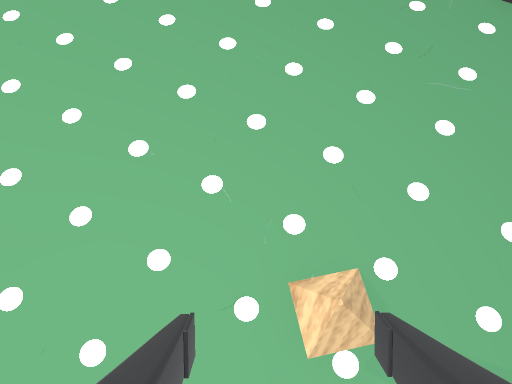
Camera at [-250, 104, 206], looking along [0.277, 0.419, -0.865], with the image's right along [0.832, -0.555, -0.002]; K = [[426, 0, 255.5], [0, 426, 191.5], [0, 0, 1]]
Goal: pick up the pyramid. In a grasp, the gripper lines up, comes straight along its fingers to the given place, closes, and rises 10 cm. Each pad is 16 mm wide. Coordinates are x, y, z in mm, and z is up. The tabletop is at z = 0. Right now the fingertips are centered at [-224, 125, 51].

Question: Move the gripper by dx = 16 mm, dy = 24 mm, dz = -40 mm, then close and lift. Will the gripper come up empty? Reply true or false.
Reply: true

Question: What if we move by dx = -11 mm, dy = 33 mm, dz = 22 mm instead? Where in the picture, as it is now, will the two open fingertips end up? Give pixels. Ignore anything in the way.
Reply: [108, 254] and [297, 253]

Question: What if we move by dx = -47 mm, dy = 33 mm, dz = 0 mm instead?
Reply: [31, 329] and [209, 328]
